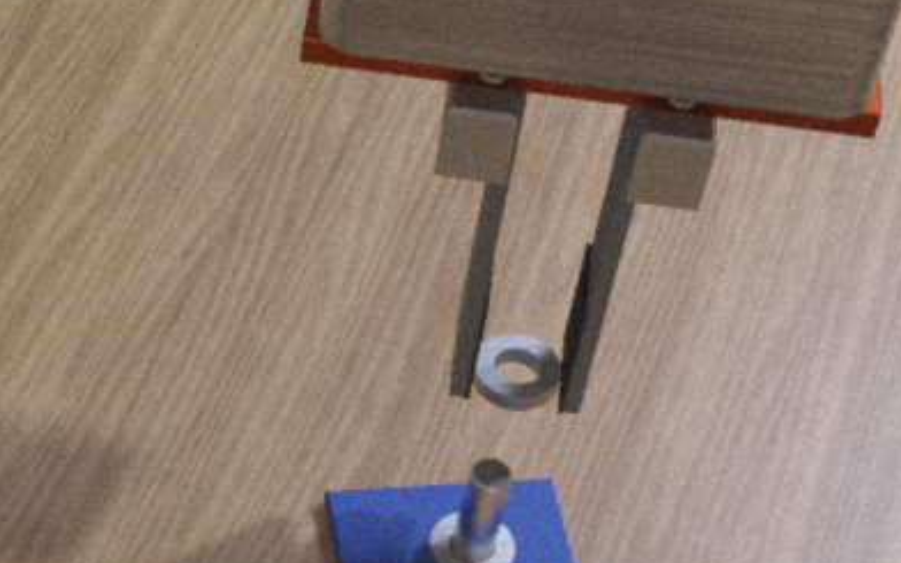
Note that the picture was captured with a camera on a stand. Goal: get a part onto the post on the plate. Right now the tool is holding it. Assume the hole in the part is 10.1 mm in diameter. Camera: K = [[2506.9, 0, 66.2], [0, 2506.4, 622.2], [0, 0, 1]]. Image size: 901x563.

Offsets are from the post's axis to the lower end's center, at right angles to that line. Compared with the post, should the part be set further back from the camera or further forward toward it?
Further forward

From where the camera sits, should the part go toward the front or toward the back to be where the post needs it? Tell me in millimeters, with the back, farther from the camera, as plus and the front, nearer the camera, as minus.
-21.6 mm
